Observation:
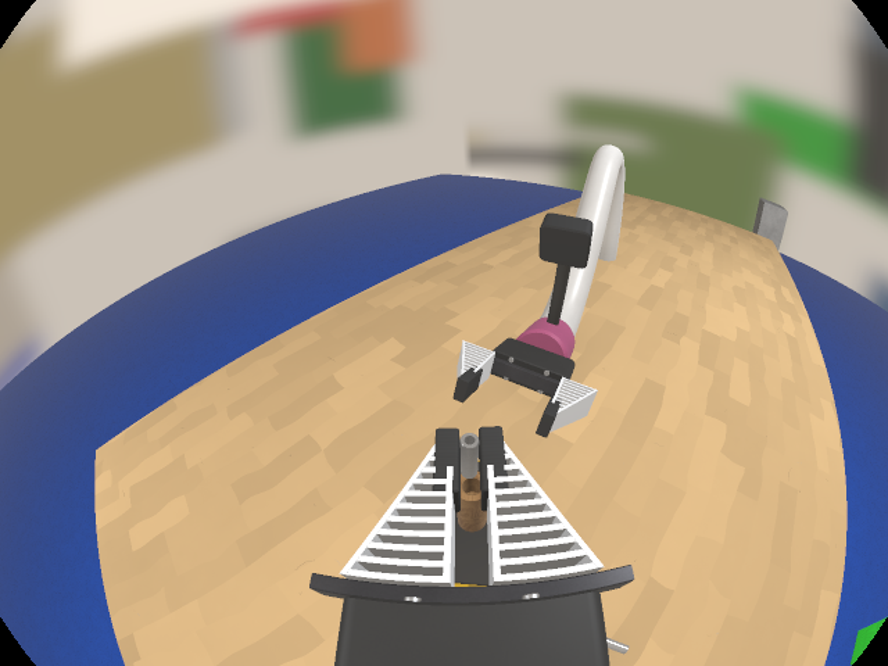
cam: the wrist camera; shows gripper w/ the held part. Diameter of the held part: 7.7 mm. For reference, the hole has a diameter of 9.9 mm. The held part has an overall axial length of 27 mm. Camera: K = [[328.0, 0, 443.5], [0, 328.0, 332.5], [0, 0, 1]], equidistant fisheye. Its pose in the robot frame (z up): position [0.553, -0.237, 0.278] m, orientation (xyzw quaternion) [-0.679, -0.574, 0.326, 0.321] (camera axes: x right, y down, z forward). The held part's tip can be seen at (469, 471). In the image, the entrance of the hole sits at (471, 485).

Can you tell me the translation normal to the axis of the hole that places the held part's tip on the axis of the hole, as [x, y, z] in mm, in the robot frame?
[0.8, 1.0, 0.0]
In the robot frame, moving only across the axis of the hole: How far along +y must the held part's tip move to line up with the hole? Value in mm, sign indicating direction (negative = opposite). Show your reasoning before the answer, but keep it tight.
Move right ≈ 1.1 mm, along [0.16, 0.99, 0.00]
Move to the far side ≈ -0.6 mm, along [-0.99, 0.16, 0.00]
y: 1.1 × 0.99 + -0.6 × 0.16 = 1.0 mm
=> 1.0
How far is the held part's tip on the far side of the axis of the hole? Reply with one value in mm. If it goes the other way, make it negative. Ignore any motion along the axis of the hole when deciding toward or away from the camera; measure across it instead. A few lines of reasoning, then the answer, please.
Bottom at (469, 471), hole at (471, 485)
Gap along the axis ≈ 13.1 mm
Pushed straight in, it lands at (469, 484)
Its miss has a component of 1.1 px to the far side
Scale that way ≈ 1.72 px/mm
Offset = 1.1 / 1.72 = 0.6 mm
=> 0.6
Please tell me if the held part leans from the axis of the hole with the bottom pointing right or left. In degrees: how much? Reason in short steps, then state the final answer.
Bottom at (469, 471)
20 mm back along its center line: (469, 448)
If it were straight, that would be at (468, 448)
The difference has a component of 1.0 px right
At about 2.39 px/mm, that's 1.0 / 2.39 = 0.4 mm
Its top leans asin(0.4 / 20) = 1° that way, so its bottom points left
=> Left, 1 degree
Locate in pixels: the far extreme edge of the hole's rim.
(471, 477)
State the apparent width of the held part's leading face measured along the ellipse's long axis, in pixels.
17 px
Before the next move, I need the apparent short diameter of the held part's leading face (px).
14 px
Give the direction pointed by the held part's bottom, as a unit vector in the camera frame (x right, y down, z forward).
[0.05, 0.80, 0.60]
